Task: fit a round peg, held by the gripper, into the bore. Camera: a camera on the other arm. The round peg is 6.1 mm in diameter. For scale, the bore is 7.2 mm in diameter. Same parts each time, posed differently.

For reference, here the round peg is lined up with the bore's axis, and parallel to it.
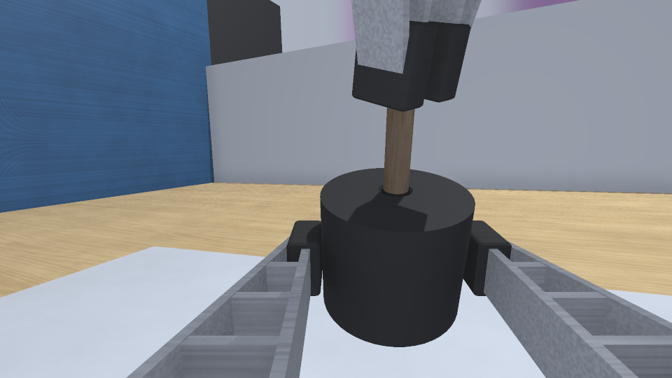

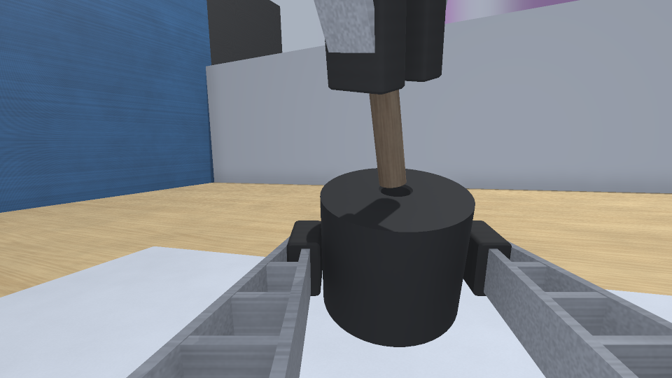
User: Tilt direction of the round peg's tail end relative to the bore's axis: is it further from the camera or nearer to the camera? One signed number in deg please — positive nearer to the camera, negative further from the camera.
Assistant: -0.8
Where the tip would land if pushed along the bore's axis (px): (391, 198)
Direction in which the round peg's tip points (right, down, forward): [0.15, 0.92, 0.36]
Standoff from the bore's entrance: 3.9 mm

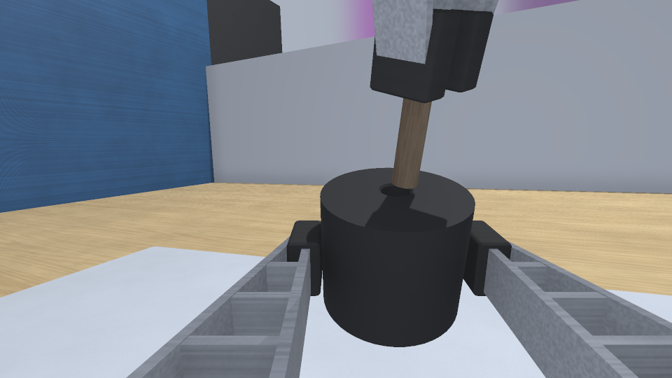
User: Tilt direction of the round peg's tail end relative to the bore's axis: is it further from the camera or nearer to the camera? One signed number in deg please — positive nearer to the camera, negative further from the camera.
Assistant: -1.4
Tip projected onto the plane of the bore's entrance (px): (403, 192)
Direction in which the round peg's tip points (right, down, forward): [-0.07, 0.92, 0.39]
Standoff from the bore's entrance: 2.2 mm

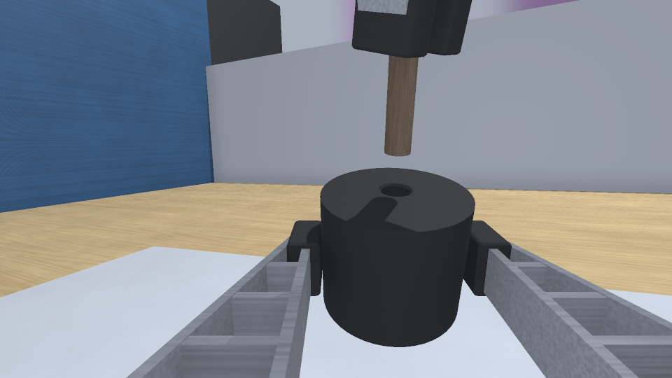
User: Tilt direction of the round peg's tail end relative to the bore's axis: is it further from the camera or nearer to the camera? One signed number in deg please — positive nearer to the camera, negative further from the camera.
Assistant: 0.0
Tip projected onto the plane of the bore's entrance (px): (395, 190)
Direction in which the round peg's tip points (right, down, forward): [0.01, 0.92, 0.40]
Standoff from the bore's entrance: 9.5 mm

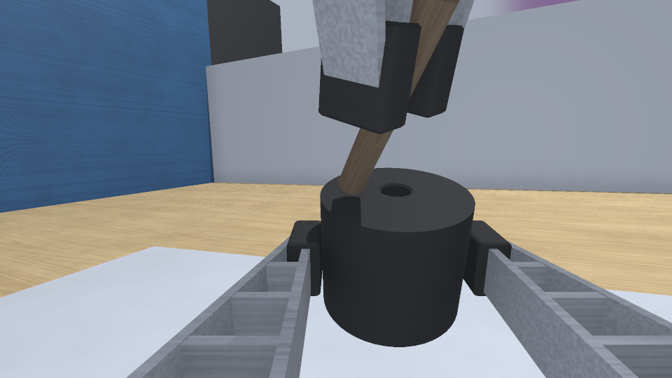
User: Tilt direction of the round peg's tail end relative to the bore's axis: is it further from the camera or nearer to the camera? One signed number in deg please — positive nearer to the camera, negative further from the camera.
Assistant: 24.4
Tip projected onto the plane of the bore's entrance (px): (350, 196)
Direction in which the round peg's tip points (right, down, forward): [-0.26, 0.63, 0.73]
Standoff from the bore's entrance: 3.0 mm

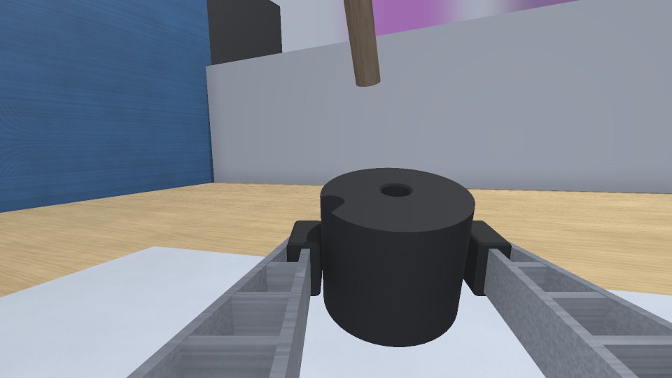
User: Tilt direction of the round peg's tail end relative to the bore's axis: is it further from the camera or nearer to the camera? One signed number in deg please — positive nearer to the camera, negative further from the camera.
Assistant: 11.6
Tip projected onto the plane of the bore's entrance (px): (366, 173)
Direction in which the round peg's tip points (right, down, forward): [0.18, 0.82, 0.55]
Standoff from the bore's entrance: 23.9 mm

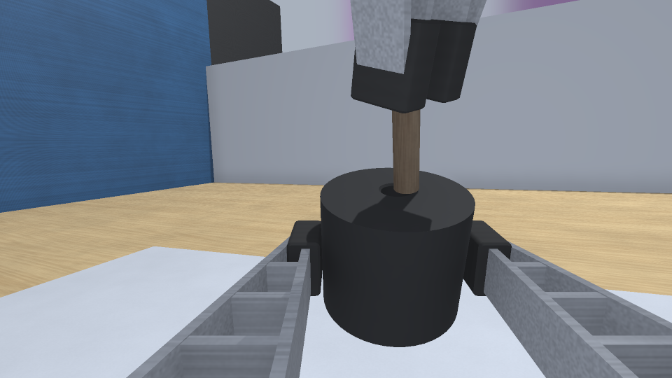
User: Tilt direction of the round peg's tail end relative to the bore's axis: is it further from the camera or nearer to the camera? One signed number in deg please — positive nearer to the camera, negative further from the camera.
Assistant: 5.2
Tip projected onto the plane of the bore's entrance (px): (406, 189)
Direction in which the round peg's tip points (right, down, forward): [0.10, 0.88, 0.46]
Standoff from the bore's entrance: 0.5 mm
